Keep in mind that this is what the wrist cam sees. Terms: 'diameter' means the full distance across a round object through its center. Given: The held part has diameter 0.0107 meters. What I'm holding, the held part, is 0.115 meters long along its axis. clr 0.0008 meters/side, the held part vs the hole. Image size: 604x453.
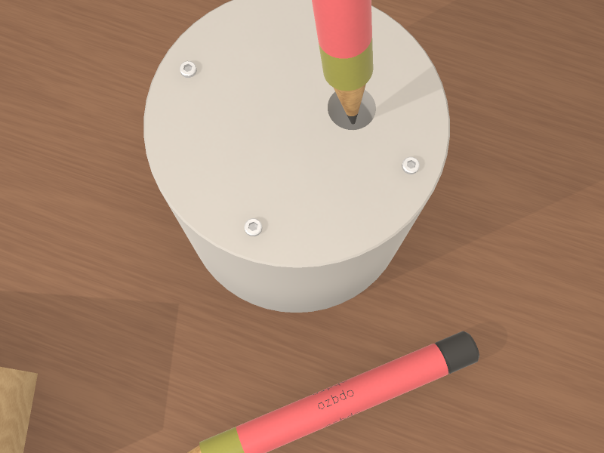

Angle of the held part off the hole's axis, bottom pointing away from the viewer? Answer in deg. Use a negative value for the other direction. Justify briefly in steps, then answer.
If it were straight, the held part would be seen about 26° from end-on
It's seen about 28° from end-on
Its upper end leans 28 - 26 = 2° away from the viewer, so its bottom points toward the viewer
Answer: -2
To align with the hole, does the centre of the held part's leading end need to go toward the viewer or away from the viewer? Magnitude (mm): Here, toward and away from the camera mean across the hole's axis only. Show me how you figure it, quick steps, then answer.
Bottom at (353, 122), hole at (351, 107)
Gap along the axis ≈ 1.8 mm
Pushed straight in, it lands at (352, 125)
Its miss has a component of 17.3 px toward the viewer
Scale that way ≈ 3.62 px/mm
Offset = 17.3 / 3.62 = 4.8 mm
Answer: Away, 4.8 mm
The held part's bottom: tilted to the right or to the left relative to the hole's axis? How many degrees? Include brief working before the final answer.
Bottom at (353, 122)
30 mm back along its center line: (346, 52)
If it were straight, that would be at (365, 58)
The difference has a component of 20.0 px to the left
At about 4.9 px/mm, that's 20.0 / 4.9 = 4.1 mm
Its upper end leans asin(4.1 / 30) = 8° that way, so its bottom points to the right
Answer: Right, 8 degrees
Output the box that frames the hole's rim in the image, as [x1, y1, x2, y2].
[327, 86, 375, 130]
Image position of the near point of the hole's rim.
(347, 129)
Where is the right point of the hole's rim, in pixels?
(375, 112)
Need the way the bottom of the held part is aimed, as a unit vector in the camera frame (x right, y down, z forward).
[0.12, 0.33, 0.94]
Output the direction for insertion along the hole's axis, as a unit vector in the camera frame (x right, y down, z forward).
[-0.01, 0.28, 0.96]
